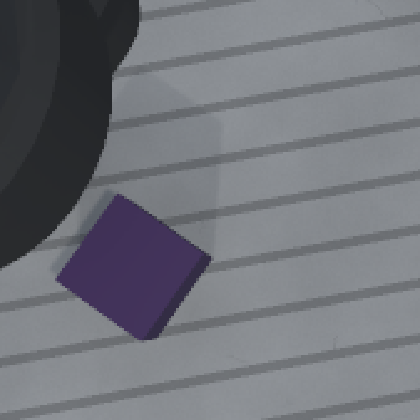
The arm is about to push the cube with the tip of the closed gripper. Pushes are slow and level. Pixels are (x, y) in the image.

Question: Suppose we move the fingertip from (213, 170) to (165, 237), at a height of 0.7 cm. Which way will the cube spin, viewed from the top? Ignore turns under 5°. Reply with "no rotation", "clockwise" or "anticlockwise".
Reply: no rotation
